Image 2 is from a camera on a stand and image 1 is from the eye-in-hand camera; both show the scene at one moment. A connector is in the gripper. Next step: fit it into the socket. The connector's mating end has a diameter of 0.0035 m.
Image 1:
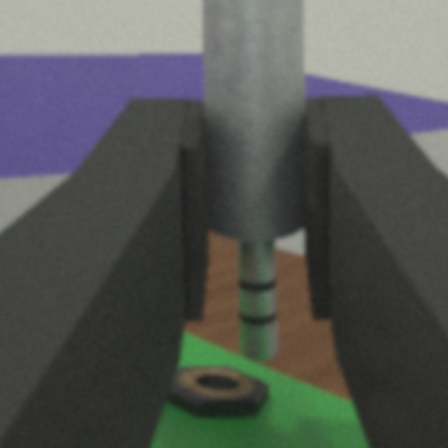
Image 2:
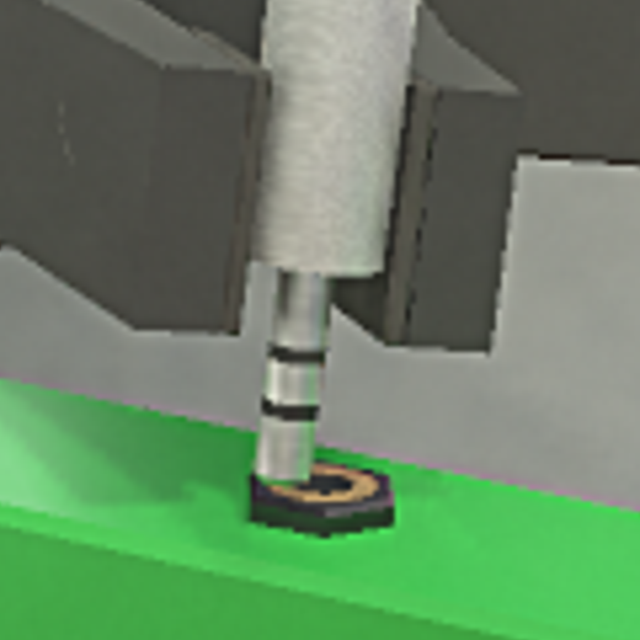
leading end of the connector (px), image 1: (258, 356)
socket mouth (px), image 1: (217, 382)
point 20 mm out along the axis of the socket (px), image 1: (238, 181)
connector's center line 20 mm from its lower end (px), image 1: (255, 163)
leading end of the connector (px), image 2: (280, 482)
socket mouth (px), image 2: (321, 484)
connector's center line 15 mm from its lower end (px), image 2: (311, 242)
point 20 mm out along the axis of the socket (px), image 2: (335, 175)
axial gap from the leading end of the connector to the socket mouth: 1.6 mm
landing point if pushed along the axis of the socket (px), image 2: (279, 507)
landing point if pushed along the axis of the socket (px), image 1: (257, 371)

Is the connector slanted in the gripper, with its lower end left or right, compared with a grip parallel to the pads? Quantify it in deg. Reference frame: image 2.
0°

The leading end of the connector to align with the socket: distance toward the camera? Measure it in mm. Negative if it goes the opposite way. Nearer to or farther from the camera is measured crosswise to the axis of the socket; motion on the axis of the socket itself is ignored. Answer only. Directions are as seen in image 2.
-4.6

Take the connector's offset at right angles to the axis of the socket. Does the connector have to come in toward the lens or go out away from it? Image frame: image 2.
out

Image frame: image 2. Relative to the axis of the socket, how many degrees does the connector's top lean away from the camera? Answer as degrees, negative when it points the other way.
7

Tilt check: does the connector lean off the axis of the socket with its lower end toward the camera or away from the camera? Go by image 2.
toward

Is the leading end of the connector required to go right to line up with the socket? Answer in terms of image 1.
no

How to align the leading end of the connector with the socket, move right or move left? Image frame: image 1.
left
